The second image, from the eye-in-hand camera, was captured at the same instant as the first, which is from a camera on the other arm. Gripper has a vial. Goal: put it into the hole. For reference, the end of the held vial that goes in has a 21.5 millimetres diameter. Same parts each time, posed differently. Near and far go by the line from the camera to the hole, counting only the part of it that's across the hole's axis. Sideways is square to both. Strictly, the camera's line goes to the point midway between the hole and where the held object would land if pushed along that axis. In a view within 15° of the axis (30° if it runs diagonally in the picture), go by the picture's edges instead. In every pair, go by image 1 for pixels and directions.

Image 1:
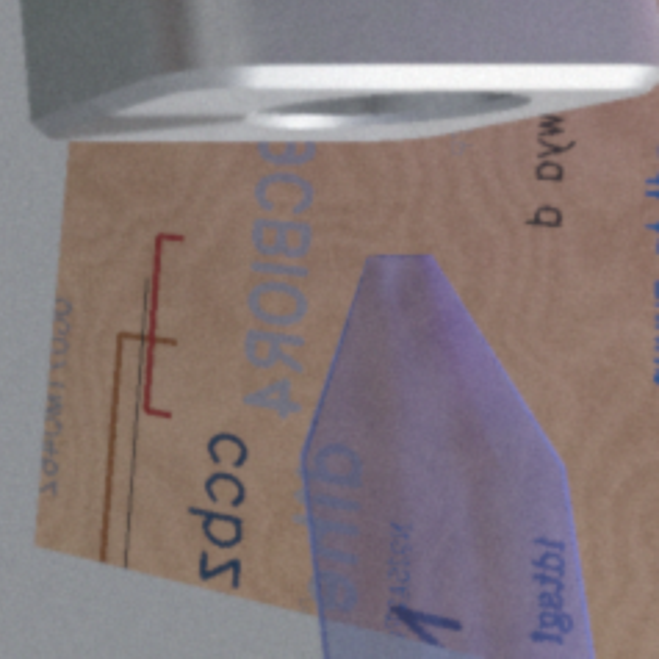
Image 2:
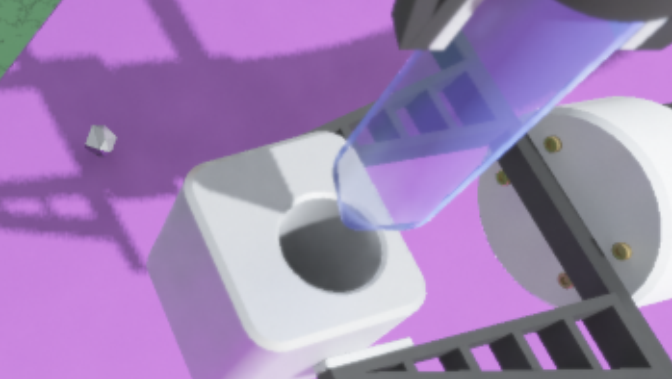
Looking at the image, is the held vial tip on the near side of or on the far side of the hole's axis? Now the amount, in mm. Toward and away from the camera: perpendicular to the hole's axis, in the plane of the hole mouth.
0 mm
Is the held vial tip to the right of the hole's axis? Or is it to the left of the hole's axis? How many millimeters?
0 mm
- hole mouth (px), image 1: (379, 110)

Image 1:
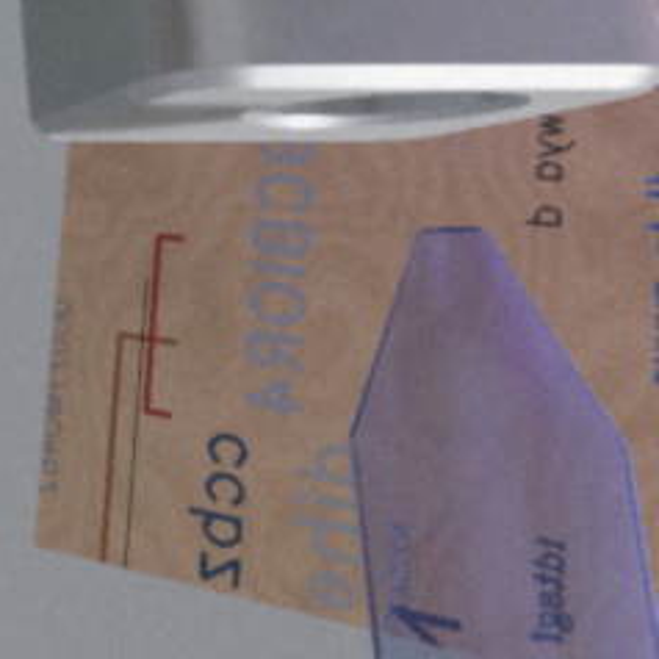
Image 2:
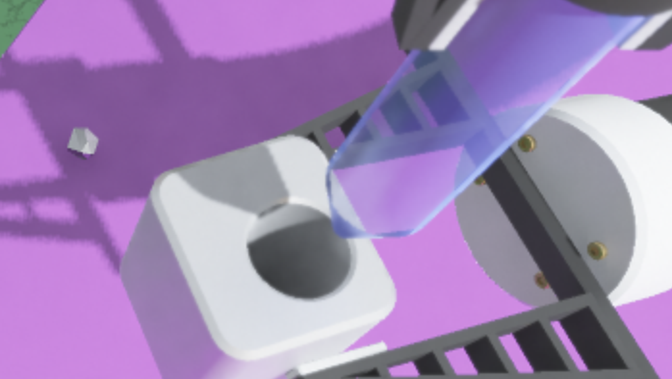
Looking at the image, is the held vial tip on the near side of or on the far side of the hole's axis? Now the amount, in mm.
near side, 4 mm
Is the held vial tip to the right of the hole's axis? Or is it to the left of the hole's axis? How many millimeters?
right, 5 mm
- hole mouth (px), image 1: (379, 110)

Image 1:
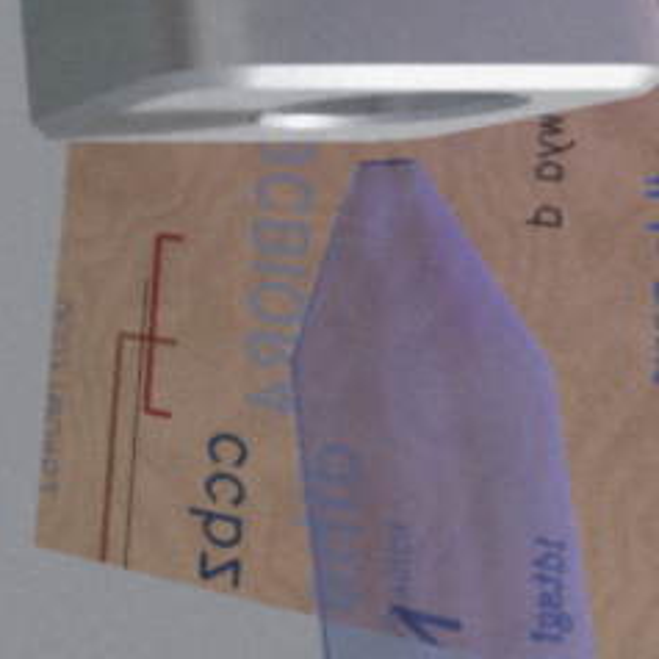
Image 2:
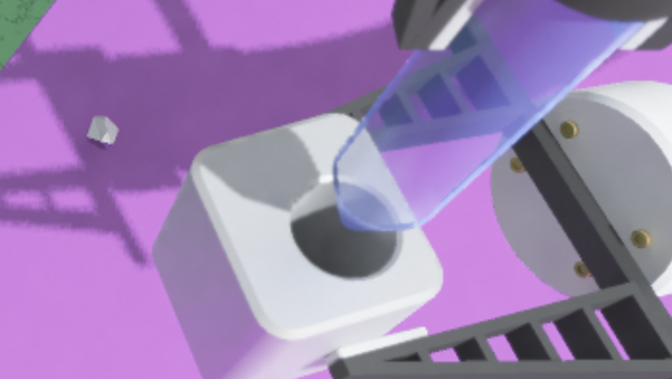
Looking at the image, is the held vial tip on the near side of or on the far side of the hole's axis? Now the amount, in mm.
0 mm
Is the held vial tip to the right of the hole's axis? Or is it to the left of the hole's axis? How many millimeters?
0 mm
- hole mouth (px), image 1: (379, 110)

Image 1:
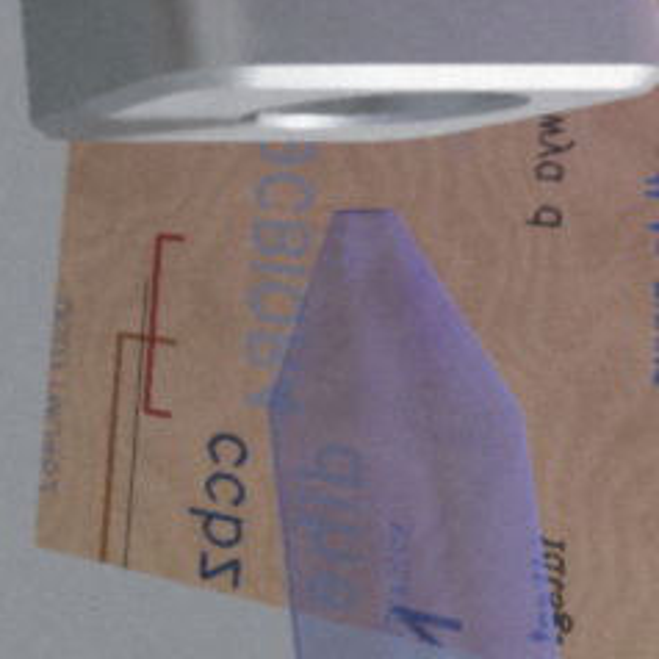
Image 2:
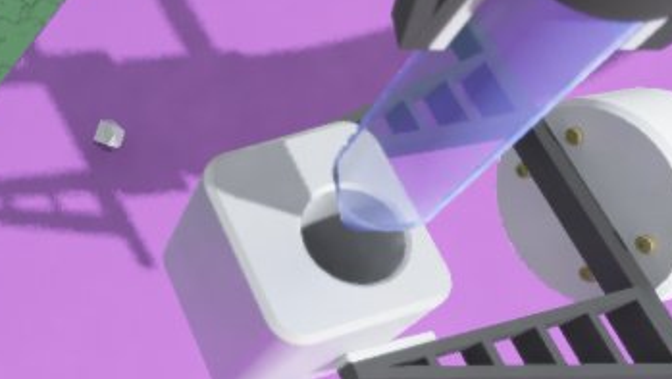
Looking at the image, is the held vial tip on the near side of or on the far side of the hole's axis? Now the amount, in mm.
far side, 3 mm
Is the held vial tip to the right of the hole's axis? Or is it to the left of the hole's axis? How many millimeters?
left, 3 mm
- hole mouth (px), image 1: (379, 110)

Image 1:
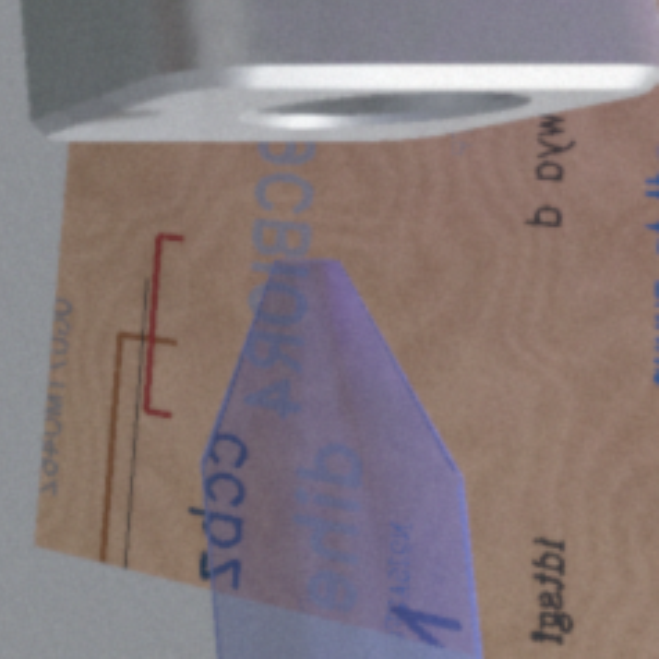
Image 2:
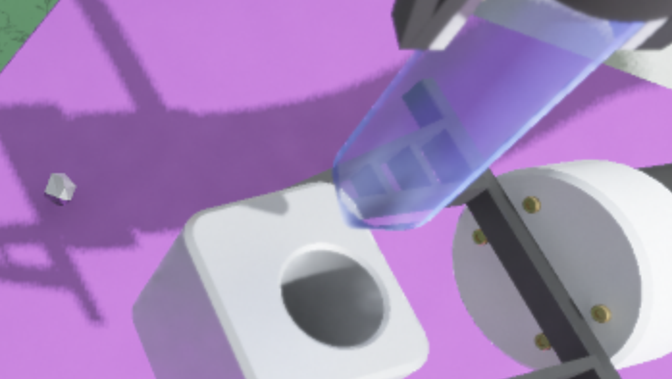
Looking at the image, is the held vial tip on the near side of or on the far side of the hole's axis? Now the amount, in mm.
near side, 9 mm
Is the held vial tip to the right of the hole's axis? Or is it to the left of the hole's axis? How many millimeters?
left, 8 mm
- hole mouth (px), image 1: (379, 110)
